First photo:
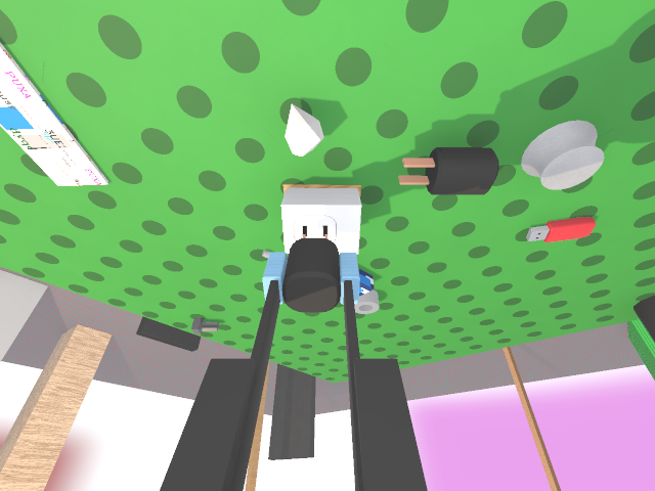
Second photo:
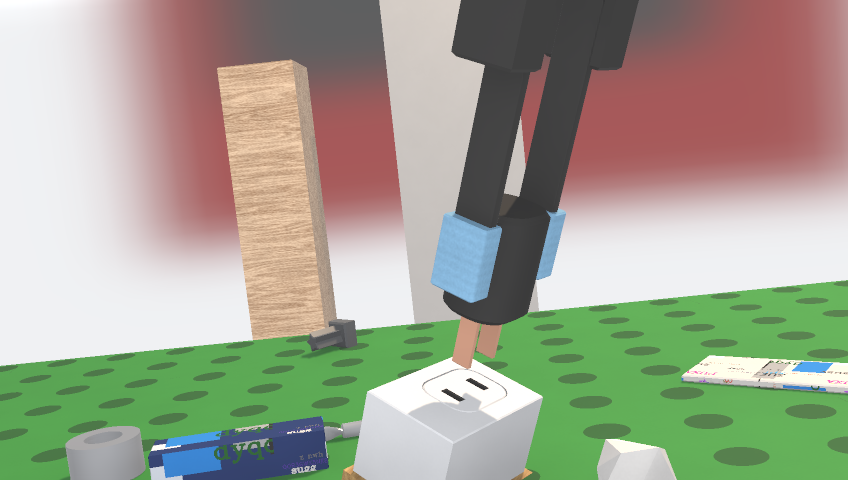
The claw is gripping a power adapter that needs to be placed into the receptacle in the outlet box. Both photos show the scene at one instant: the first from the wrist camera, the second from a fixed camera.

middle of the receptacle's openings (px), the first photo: [315, 231]
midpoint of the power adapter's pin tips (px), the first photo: [315, 238]
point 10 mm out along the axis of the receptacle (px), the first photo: [314, 239]
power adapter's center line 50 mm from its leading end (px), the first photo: [311, 293]
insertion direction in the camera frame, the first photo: [0.00, -0.52, 0.85]
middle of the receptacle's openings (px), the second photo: [465, 389]
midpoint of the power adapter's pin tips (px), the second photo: [473, 359]
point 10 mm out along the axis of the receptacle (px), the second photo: [471, 361]
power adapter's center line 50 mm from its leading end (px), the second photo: [506, 209]
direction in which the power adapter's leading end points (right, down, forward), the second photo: [-0.18, 0.92, 0.34]
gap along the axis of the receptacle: 11.2 mm
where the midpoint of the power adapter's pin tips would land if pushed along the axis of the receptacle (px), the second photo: [466, 391]
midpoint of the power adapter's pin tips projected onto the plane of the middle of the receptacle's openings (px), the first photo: [316, 229]
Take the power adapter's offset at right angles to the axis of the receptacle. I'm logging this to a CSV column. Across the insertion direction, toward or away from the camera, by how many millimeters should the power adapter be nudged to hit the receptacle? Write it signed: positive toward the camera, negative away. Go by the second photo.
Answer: -1.0
